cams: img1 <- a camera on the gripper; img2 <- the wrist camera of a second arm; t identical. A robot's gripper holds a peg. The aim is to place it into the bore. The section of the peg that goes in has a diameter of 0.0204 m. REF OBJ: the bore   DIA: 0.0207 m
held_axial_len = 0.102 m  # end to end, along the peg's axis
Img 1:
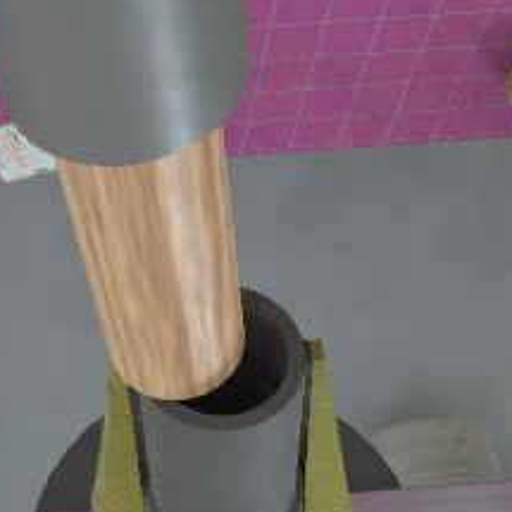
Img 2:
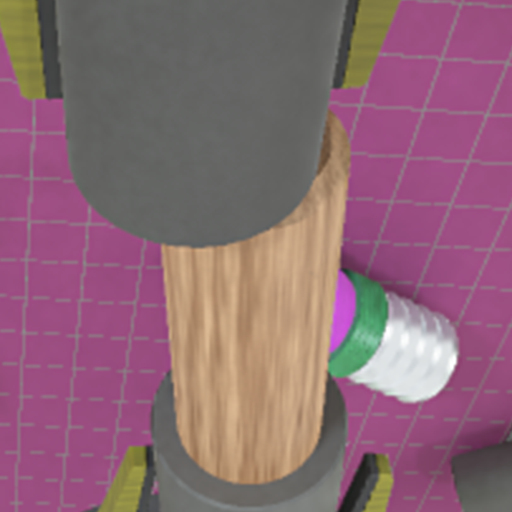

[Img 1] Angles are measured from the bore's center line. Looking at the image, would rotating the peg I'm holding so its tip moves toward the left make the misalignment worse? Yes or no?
No
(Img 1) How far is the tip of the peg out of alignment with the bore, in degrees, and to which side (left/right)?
3.5 degrees, right
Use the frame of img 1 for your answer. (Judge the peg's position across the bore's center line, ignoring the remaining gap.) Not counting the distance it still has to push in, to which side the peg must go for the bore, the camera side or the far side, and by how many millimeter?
To the camera side, 1.0 mm.
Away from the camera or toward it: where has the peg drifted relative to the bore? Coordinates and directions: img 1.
Away from it
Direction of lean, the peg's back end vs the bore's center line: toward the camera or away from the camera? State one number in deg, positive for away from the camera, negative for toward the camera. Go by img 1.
-0.6
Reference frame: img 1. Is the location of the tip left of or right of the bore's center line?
left
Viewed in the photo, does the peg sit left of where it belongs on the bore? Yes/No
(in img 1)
Yes
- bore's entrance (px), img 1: (219, 354)
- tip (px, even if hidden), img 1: (177, 345)
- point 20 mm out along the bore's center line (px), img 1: (217, 279)
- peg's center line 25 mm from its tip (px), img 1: (158, 251)
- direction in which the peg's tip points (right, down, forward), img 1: [0.19, 0.63, 0.75]
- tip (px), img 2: (251, 139)
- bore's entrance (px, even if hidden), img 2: (192, 145)
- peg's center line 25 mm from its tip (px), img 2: (250, 277)
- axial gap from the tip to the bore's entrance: 1.1 mm
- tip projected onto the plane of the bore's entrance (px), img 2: (252, 132)
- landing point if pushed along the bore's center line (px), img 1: (177, 349)
